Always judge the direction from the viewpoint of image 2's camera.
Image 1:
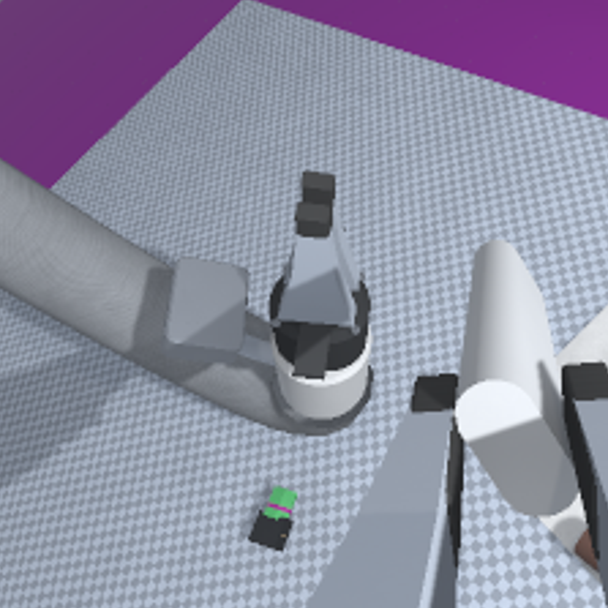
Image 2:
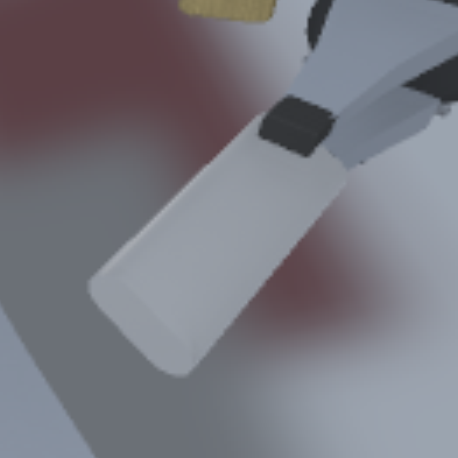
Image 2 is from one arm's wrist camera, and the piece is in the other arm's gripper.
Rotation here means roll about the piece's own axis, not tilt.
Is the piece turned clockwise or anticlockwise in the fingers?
Clockwise
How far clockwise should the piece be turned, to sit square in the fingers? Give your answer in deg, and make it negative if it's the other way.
-25
